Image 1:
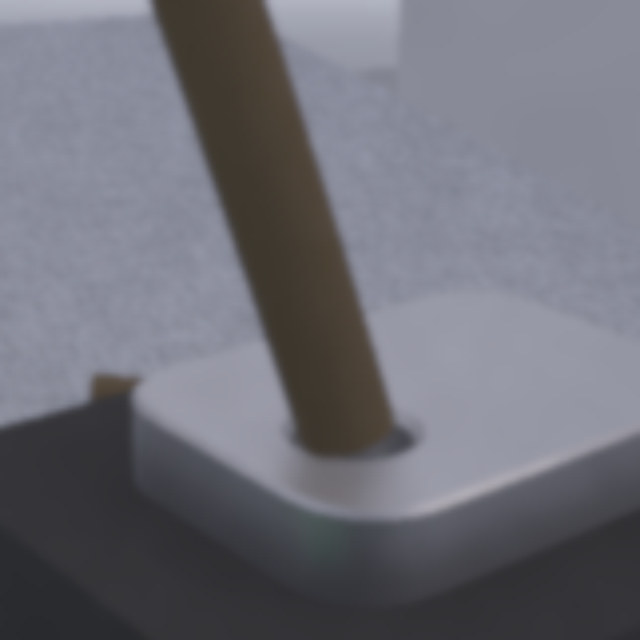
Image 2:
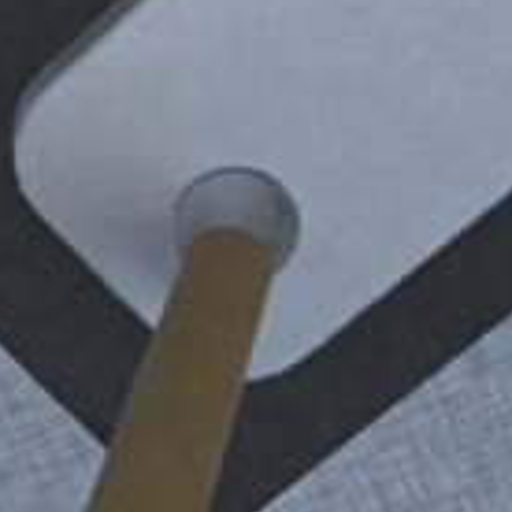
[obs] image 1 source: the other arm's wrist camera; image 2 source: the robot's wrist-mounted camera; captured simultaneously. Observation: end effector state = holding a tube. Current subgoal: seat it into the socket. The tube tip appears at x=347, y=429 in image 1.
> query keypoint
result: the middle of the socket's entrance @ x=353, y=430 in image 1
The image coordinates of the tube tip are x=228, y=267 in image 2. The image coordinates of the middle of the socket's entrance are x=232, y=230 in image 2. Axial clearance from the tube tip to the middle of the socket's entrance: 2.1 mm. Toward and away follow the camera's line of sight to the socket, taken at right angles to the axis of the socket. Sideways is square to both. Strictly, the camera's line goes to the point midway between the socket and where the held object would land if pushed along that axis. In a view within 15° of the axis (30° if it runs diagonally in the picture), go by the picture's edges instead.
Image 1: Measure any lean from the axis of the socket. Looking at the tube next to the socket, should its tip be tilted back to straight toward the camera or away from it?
Its tip should be tilted back toward the camera.
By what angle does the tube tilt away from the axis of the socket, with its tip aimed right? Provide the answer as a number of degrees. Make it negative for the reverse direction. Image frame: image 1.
16
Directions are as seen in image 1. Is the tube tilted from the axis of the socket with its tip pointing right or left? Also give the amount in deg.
16° right
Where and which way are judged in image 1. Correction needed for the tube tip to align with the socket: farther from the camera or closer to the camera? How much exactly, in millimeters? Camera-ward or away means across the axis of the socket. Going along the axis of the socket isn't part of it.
4.7 mm farther
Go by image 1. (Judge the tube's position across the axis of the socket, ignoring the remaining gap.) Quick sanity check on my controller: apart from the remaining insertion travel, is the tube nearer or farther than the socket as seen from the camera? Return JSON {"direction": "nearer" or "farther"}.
{"direction": "nearer"}
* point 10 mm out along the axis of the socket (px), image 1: x=355, y=358
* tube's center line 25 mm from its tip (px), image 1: x=292, y=257
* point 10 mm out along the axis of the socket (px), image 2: x=243, y=252
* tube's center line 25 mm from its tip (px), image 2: x=200, y=351
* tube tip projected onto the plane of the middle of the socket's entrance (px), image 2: x=226, y=262
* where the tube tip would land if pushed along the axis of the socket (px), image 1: x=346, y=444
